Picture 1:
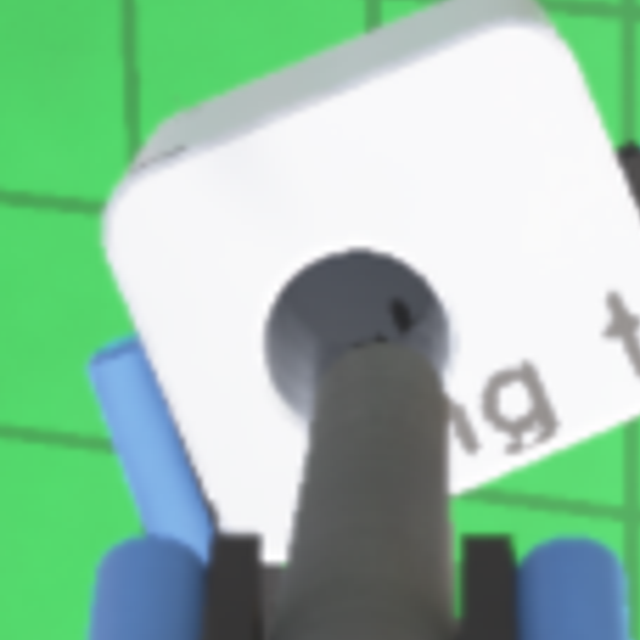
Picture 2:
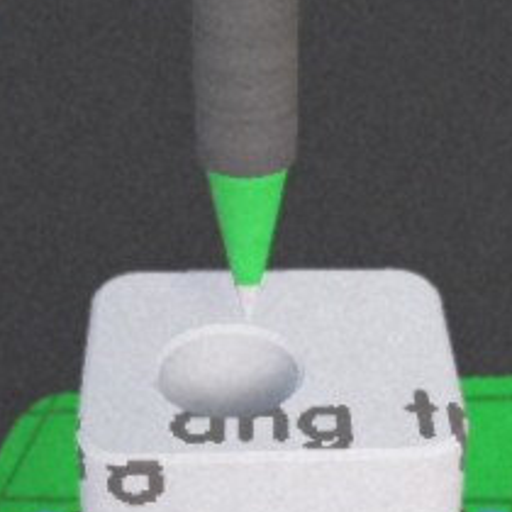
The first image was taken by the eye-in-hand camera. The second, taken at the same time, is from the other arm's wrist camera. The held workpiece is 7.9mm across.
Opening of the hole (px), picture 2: (228, 368)
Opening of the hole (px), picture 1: (356, 343)
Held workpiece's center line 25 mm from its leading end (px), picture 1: (379, 441)
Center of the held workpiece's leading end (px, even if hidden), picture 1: (385, 363)
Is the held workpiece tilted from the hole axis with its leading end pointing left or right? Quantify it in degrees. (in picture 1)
1° right
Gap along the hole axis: 6 mm
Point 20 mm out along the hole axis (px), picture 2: (228, 168)
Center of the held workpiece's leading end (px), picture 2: (247, 318)
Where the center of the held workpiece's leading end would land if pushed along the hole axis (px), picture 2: (247, 375)
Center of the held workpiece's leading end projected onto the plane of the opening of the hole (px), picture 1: (385, 347)
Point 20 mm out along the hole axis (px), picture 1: (352, 399)
